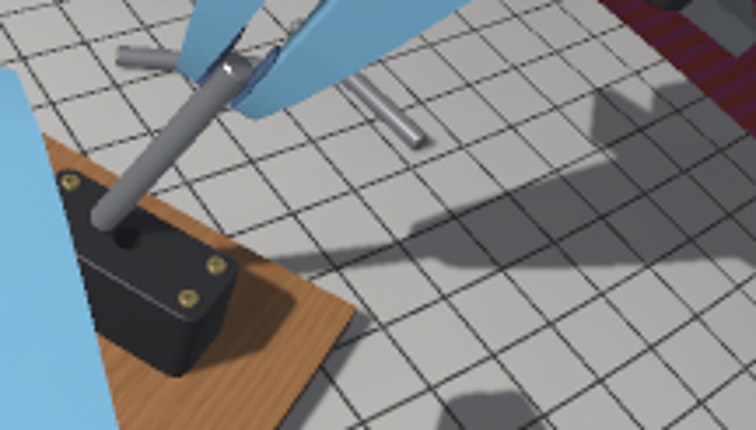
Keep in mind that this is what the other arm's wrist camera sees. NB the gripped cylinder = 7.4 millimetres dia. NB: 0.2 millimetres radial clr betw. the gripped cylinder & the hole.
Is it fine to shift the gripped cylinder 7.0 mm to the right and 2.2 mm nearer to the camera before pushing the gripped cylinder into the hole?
Not yet. Tilt the gripped cylinder's rear end 20° to the left and 7° further from the camera, pivoting on its tip. Then make that move, and push it straight in.
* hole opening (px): (127, 238)
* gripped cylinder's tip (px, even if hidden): (102, 219)
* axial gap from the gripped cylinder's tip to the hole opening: 3.1 mm
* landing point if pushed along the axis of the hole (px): (101, 227)
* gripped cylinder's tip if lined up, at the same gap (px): (129, 230)
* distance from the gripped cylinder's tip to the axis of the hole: 7.3 mm
